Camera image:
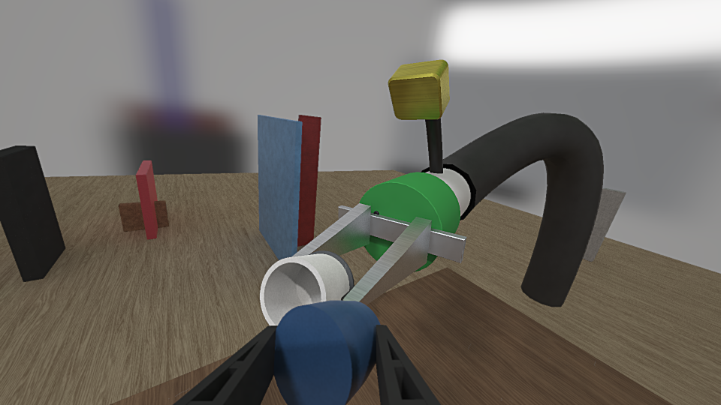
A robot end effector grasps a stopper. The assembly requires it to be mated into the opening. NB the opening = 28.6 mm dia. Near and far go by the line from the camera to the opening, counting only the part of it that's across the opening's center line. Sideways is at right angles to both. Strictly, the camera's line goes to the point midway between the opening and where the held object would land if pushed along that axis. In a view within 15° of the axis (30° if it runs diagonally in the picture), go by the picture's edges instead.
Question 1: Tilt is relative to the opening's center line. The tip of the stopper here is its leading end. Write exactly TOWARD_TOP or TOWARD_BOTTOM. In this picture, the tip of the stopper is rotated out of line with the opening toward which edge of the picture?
TOWARD_BOTTOM
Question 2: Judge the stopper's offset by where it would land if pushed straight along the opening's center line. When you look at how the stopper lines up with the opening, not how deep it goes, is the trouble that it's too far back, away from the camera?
No
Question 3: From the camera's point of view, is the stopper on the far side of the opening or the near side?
The near side
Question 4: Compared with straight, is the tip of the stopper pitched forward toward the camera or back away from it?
The tip is pitched forward toward the camera.
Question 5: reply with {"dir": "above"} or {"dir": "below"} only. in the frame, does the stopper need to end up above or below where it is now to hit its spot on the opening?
{"dir": "above"}
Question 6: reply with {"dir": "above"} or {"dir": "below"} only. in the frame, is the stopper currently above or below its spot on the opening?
{"dir": "below"}
